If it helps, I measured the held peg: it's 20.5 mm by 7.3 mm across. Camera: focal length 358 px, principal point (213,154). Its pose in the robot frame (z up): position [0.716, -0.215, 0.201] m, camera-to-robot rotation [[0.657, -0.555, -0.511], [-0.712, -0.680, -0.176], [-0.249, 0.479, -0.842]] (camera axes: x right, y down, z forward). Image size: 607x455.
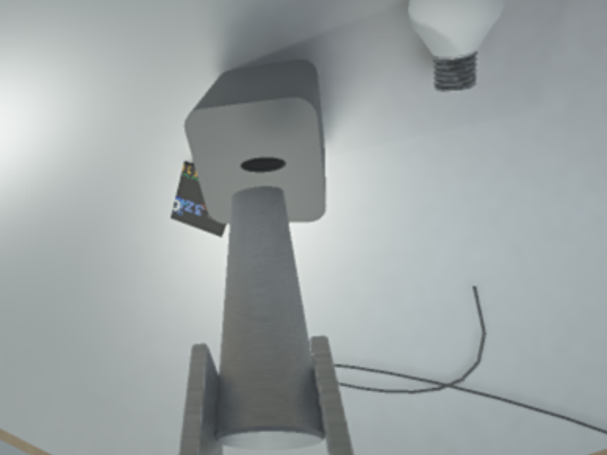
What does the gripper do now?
Tilt the held peg's rear end 9° left and 5° farther from the camera, pivoting on its tip. Move the held peg 0.8 mm left and 2.3 mm farther from the camera. Then slide it straight in.
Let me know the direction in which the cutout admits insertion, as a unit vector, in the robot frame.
[0.00, 0.00, -1.00]
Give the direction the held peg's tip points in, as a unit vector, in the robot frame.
[-0.15, 0.09, -0.98]
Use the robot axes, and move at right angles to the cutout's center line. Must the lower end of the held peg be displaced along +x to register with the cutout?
No
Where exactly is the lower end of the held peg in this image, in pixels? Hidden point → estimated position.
(257,193)
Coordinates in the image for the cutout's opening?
(262,164)
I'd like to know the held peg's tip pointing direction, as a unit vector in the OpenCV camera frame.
[0.08, -0.44, 0.89]
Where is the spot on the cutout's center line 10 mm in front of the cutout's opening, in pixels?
(259,176)
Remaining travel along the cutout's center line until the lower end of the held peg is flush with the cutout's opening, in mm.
26.0 mm
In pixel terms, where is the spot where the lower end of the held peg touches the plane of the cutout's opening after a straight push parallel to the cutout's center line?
(265,161)
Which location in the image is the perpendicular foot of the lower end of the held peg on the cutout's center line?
(253,198)
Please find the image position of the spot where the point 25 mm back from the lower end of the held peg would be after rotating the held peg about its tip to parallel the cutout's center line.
(246,237)
